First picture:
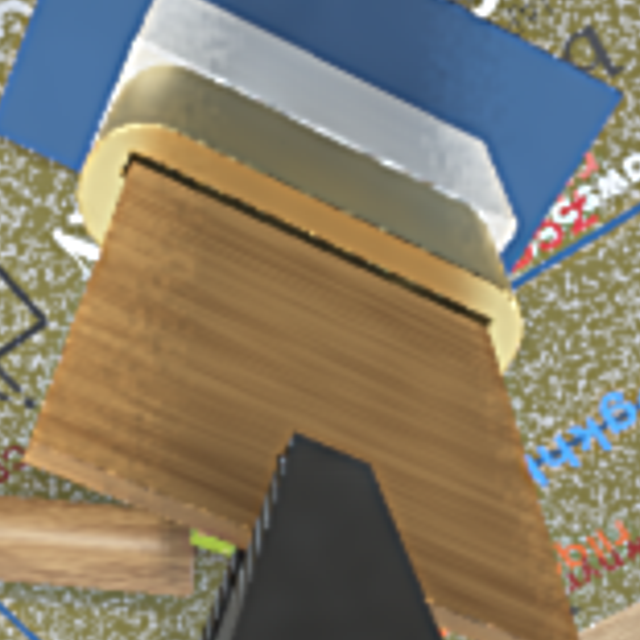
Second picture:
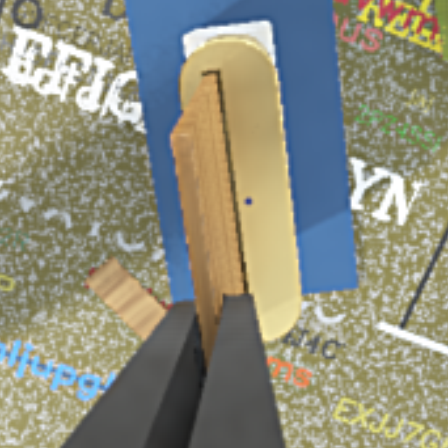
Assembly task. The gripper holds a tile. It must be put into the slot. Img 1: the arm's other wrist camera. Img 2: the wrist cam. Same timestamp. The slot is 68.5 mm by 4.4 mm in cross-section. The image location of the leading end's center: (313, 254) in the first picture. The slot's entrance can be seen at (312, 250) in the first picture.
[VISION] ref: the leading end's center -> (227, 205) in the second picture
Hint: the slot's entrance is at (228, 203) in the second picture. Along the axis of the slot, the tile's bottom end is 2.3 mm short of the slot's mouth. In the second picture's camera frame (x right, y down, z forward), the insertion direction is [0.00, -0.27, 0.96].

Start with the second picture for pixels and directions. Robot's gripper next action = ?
It's lined up and straight, so push it straight in.
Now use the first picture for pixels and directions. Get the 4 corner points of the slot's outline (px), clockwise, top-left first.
(131, 150), (492, 320), (479, 341), (120, 174)
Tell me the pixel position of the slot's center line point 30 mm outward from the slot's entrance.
(315, 327)
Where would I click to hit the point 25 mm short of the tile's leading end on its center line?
(314, 319)
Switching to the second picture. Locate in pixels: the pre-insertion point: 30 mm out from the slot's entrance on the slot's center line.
(224, 237)
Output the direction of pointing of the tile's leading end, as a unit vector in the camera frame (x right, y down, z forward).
[-0.01, -0.27, 0.96]
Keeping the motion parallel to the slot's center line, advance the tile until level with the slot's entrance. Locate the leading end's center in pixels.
(227, 203)
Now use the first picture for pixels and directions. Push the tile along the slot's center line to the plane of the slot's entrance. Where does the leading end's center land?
(313, 249)
